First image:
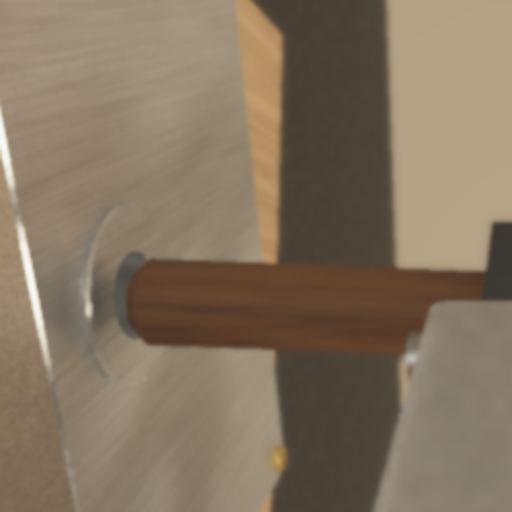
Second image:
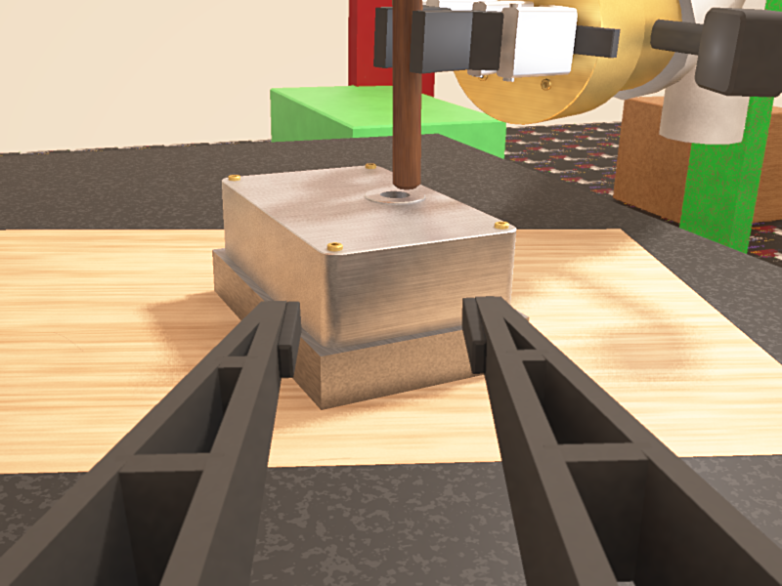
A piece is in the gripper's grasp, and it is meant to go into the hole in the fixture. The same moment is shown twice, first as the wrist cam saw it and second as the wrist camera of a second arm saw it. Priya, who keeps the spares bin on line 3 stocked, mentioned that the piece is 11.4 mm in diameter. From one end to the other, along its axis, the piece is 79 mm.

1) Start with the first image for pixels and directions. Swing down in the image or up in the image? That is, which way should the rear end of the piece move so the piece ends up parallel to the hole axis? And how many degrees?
up, 1°

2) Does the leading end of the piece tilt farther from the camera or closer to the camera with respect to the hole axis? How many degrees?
closer, 1°

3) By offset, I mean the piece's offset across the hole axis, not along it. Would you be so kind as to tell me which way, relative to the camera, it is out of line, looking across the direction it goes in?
Toward the camera

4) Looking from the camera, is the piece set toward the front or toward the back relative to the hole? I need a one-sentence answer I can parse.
It is set toward the front.

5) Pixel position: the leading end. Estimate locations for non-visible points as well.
[139, 301]

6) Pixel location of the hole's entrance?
[135, 295]

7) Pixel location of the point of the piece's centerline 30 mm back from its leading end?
[371, 309]

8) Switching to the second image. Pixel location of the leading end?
[406, 187]

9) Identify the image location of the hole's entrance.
[395, 194]

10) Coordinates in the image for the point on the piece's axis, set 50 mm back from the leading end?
[407, 59]

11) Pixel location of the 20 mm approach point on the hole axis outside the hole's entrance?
[396, 145]

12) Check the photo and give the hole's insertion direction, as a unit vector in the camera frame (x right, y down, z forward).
[-0.02, 0.94, 0.35]

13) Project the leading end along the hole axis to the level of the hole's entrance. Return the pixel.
[406, 194]

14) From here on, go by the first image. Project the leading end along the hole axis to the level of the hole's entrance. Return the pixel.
[118, 301]
